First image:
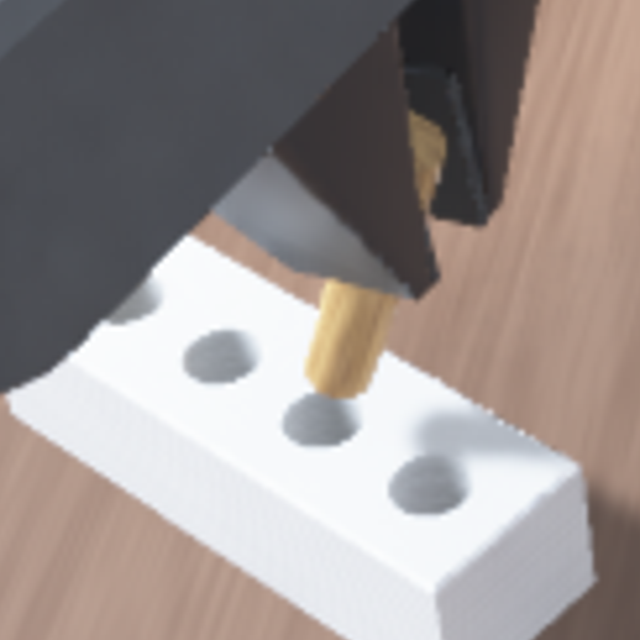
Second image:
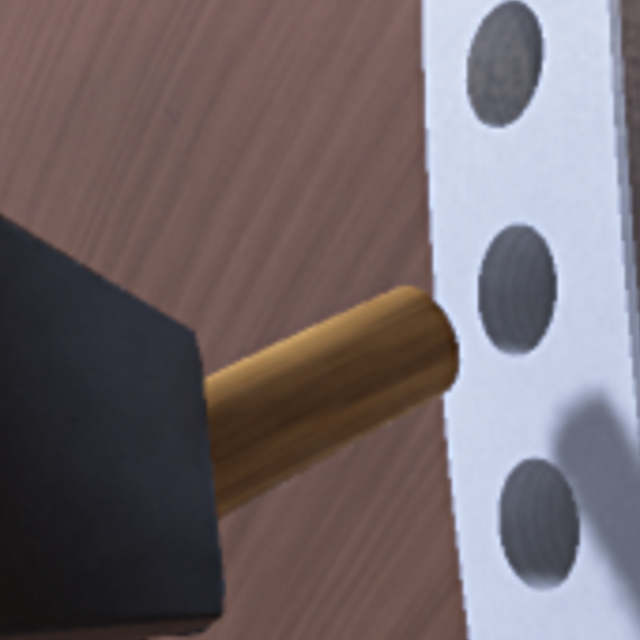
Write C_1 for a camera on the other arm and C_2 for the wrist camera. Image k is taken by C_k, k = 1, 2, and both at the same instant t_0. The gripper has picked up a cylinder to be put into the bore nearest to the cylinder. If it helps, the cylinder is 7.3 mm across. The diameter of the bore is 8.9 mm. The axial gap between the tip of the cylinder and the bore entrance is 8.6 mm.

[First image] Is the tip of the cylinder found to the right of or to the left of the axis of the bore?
Right

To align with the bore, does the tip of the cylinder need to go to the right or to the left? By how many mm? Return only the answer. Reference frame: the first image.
2 mm left

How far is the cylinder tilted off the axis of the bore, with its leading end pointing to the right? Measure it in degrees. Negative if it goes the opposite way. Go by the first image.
-16

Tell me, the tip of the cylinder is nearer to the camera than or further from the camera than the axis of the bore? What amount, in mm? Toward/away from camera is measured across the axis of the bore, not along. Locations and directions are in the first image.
2 mm nearer

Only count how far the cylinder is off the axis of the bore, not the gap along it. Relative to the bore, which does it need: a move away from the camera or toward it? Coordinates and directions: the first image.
away

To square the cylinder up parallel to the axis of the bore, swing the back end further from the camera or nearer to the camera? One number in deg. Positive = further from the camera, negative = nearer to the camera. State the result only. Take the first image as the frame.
13

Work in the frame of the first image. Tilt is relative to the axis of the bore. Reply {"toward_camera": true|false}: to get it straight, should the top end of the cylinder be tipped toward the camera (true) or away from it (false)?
{"toward_camera": false}
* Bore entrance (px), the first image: [323, 419]
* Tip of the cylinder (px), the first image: [339, 370]
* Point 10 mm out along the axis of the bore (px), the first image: [310, 348]
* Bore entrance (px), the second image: [515, 290]
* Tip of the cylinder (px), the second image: [418, 342]
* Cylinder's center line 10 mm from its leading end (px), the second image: [303, 399]
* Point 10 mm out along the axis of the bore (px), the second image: [392, 288]
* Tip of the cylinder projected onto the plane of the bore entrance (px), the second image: [524, 340]
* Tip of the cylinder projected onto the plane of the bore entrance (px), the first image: [350, 430]
